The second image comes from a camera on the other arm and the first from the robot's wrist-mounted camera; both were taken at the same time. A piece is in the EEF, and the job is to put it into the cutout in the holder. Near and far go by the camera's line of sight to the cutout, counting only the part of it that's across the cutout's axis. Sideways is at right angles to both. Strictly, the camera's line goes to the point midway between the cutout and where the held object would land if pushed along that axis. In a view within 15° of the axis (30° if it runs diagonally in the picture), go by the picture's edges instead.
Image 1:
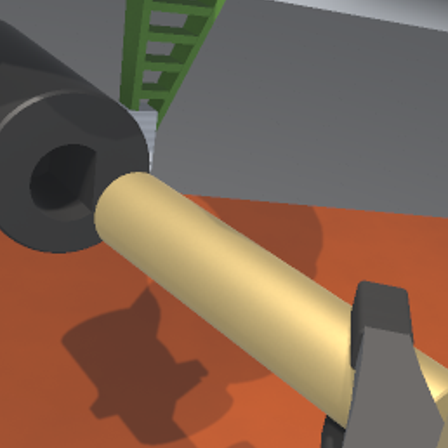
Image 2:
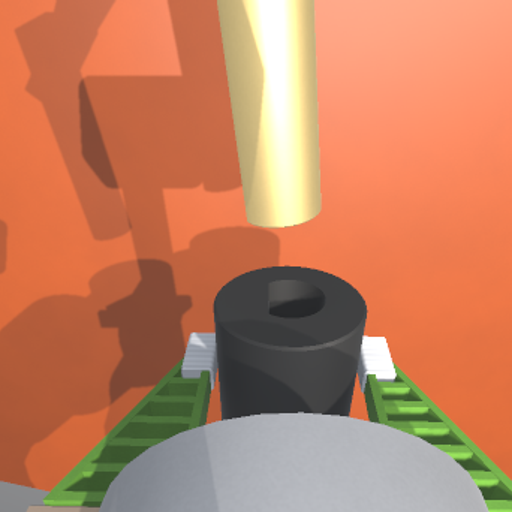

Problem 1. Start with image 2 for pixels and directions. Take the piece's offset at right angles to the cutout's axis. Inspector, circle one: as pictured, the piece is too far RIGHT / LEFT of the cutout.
Left

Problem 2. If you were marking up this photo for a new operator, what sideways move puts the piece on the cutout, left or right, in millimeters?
Right, 3.2 mm

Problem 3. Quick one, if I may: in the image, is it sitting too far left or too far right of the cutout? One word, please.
left

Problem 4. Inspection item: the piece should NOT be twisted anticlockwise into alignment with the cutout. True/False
False

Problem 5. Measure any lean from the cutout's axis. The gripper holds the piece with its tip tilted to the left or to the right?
The tip is tilted to the right.

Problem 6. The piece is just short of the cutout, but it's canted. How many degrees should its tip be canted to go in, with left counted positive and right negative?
+7°

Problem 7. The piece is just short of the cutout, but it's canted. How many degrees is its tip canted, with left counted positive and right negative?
-7°

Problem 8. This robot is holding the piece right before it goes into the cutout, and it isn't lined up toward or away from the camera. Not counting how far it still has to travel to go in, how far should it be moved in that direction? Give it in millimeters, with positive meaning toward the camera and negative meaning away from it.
-4.2 mm

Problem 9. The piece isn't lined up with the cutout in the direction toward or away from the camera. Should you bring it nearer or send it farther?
Farther

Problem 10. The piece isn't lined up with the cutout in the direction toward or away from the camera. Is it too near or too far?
Too near
